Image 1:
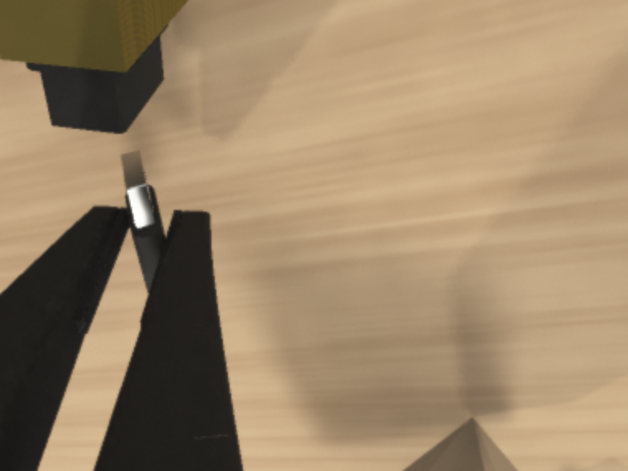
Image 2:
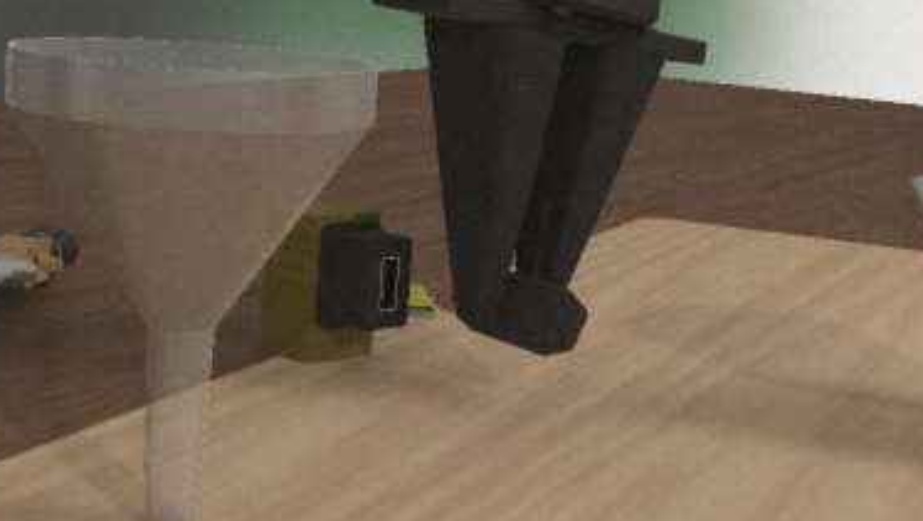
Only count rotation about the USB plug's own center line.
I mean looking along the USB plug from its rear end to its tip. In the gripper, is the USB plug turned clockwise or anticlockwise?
Clockwise
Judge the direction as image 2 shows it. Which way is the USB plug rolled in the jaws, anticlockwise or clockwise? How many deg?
Clockwise, 22°
